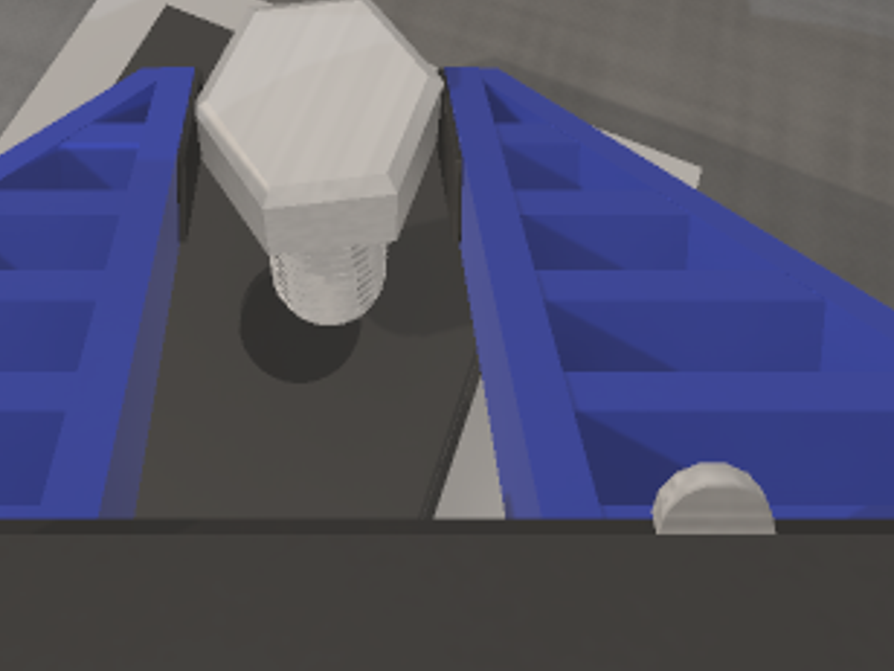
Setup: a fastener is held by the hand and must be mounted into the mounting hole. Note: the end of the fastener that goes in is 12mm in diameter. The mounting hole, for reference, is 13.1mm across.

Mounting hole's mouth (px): (299, 317)
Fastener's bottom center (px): (329, 268)
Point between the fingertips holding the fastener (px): (319, 104)
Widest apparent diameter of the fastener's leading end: 112 px
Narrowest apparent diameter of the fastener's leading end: 110 px
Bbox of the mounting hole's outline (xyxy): [238, 257, 361, 383]
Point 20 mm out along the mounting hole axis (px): (297, 226)
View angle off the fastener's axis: 23 degrees
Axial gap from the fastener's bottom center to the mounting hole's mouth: 8 mm
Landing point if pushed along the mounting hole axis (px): (329, 301)
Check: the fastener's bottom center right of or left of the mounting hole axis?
Right
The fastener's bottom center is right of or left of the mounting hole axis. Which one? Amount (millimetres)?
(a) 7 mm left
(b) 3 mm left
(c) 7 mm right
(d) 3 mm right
d
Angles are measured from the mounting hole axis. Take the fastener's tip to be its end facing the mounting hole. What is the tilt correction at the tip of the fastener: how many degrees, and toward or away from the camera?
2° toward the camera
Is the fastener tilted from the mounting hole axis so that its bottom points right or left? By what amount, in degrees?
Right, 2 degrees
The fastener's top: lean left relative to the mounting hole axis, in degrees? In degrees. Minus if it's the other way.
2
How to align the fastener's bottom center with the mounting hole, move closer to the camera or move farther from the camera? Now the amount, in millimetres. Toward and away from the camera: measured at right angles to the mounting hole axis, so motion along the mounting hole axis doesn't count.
Closer, 2 mm
